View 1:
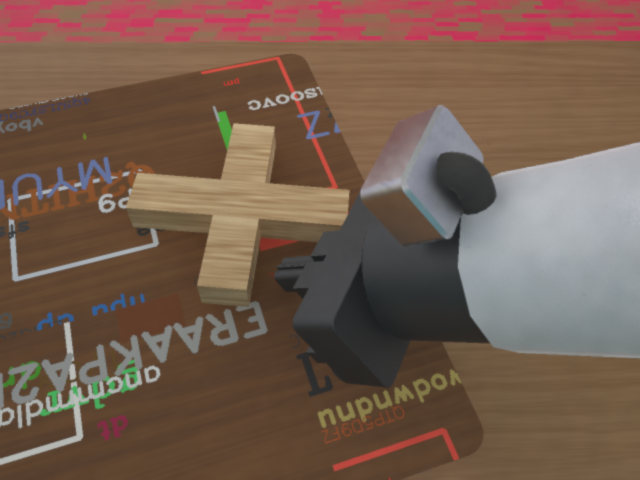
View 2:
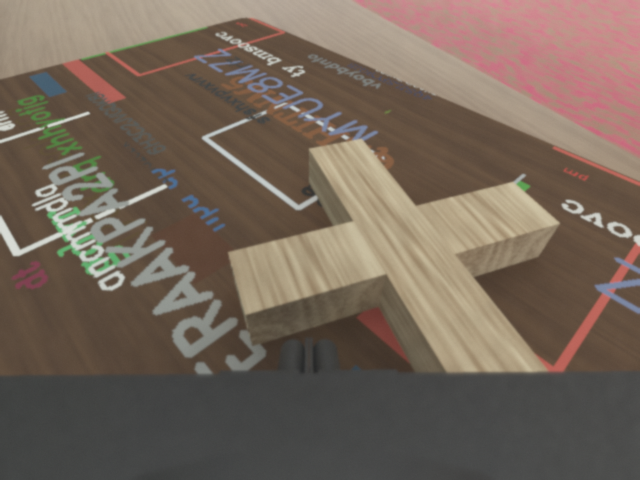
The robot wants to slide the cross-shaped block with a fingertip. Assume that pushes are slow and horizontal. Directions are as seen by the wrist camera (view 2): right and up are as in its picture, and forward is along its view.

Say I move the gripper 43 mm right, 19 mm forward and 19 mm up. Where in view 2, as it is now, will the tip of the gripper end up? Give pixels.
(438, 288)

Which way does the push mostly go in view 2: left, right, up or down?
right

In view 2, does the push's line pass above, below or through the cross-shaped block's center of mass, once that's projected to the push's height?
Below it

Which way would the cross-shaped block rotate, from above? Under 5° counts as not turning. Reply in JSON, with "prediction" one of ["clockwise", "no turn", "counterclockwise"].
{"prediction": "counterclockwise"}

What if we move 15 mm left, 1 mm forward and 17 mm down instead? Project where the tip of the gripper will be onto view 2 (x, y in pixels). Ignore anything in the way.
(257, 419)

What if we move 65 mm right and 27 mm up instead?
(533, 267)

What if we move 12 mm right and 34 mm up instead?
(351, 244)
